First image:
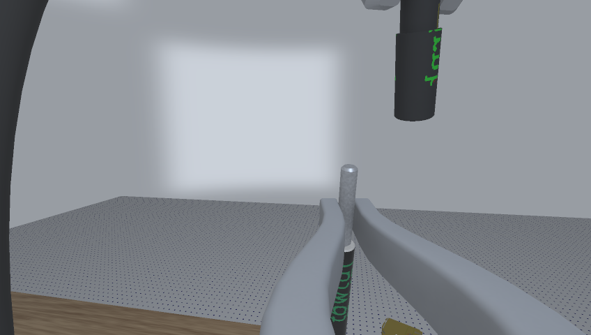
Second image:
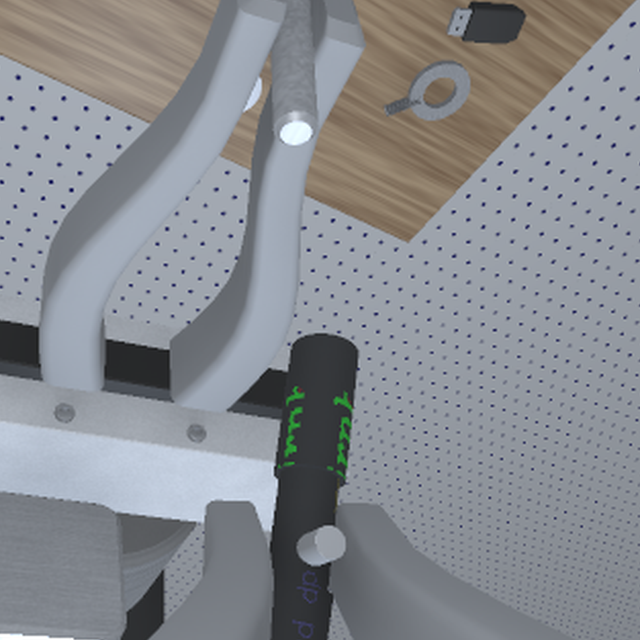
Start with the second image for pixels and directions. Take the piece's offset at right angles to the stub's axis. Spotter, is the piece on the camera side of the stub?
No

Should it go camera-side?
Yes.

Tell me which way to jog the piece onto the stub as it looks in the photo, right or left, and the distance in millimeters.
Left, 3 millimeters

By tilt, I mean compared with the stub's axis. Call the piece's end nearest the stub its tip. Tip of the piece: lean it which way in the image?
Left

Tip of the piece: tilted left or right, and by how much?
Right by 9°

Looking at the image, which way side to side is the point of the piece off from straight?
Right
